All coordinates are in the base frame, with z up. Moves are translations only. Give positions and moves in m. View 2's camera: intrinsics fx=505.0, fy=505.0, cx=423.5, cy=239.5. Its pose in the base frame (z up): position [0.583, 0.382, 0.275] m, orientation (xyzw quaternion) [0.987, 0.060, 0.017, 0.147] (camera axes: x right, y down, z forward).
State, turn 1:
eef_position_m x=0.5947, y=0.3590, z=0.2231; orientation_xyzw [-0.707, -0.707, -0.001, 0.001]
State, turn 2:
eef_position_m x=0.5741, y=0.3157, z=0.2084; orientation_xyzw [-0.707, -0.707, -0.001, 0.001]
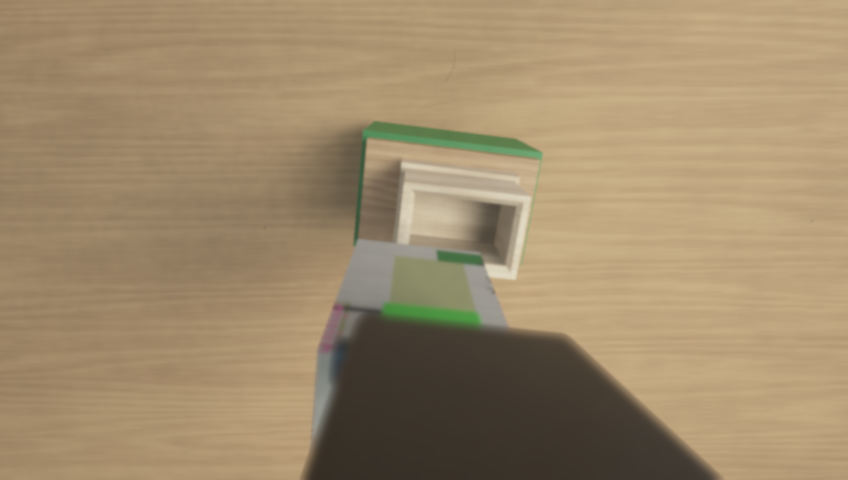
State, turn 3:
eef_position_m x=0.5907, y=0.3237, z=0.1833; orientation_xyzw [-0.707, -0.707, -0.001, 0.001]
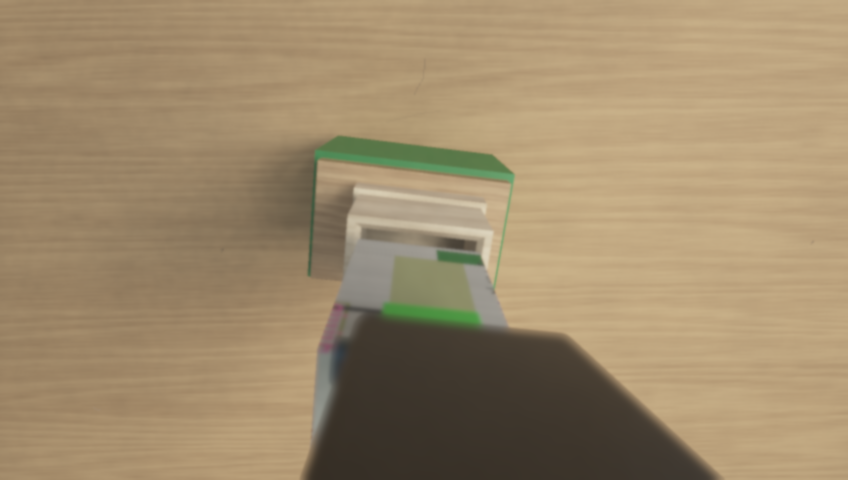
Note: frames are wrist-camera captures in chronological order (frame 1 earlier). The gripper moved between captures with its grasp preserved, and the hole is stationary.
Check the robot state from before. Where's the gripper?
x=0.5907, y=0.3237, z=0.1833
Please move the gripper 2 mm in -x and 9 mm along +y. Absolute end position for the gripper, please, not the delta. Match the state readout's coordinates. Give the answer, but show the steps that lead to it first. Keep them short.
Now at x=0.5907, y=0.3237, z=0.1833
Move by x=-0.0020, y=0.0090, z=0.0000
x: 0.5907 - 0.0020 = 0.5887
y: 0.3237 + 0.0090 = 0.3327
z: 0.1833 + 0.0000 = 0.1833
Final answer: x=0.5887, y=0.3327, z=0.1833
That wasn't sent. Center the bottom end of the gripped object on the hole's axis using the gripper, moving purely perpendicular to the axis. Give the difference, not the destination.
x=0.0001, y=0.0000, z=0.0000
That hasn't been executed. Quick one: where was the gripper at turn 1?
x=0.5947, y=0.3590, z=0.2231
